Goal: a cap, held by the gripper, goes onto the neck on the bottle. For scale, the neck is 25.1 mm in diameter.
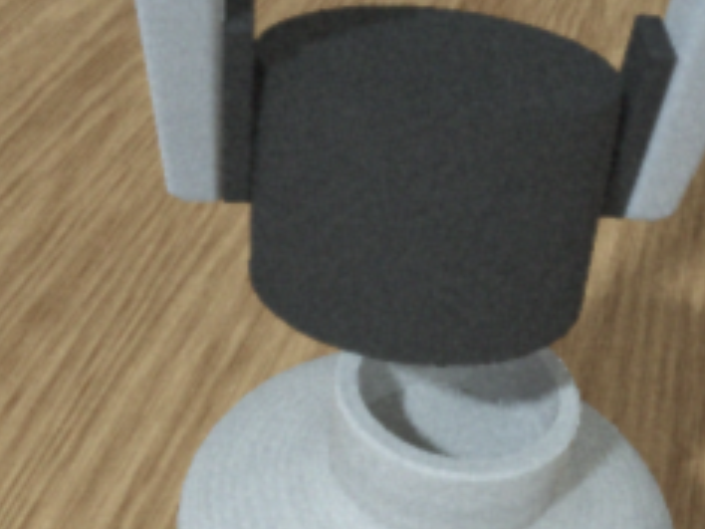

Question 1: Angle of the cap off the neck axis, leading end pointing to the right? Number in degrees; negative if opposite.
2
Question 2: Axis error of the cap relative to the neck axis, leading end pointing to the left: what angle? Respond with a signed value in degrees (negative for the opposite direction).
-2
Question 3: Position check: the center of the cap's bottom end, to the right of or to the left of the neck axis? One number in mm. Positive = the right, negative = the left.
-6
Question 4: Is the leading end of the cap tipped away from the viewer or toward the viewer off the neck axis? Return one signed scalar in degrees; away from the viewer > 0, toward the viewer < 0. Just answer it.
-10
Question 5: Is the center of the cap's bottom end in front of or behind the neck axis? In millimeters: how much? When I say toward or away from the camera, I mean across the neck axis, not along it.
Behind, 1 mm
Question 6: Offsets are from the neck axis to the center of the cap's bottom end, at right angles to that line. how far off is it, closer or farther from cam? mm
farther, 1 mm
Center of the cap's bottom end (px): [416, 278]
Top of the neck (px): [459, 384]
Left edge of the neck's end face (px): [341, 365]
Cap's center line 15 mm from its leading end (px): [432, 132]
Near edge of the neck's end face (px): [446, 470]
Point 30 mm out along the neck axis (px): [506, 130]
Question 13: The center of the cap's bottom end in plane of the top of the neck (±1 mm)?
No
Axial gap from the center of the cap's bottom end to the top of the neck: 12 mm
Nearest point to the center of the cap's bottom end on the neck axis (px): [476, 294]
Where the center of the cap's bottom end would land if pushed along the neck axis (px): [403, 370]
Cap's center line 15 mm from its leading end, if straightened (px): [435, 145]
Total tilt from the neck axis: 10 degrees
